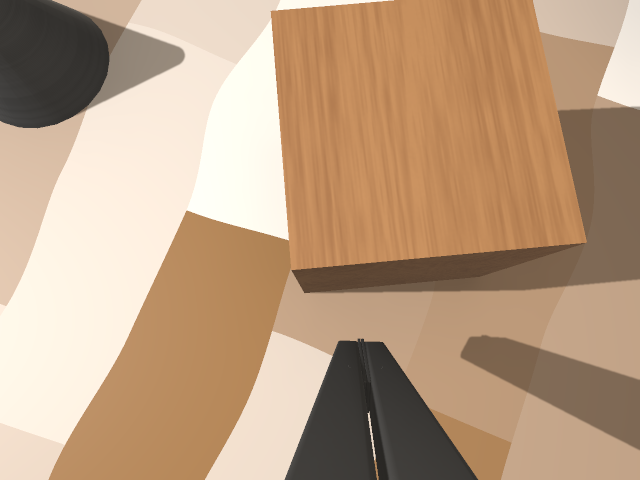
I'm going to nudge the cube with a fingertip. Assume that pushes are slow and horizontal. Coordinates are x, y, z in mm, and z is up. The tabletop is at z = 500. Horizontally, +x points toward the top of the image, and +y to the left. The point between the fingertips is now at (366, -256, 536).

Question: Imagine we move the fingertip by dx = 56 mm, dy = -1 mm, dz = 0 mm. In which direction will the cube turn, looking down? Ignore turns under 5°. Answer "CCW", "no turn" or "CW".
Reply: CW
